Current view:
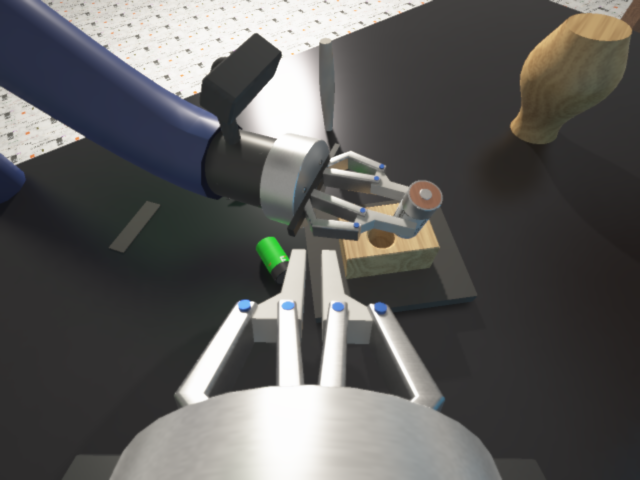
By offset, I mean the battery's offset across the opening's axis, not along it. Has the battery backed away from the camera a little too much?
No
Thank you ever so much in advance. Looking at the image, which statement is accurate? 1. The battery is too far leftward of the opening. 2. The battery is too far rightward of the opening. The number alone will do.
2
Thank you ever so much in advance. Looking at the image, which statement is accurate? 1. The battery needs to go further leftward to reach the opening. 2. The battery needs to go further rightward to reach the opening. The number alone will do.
1
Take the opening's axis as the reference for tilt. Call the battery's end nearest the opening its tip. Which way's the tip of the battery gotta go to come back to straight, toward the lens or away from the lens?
Toward
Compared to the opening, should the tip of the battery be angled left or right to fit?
Right.
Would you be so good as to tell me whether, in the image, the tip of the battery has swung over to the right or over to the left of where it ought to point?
It has swung 9° over to the left.
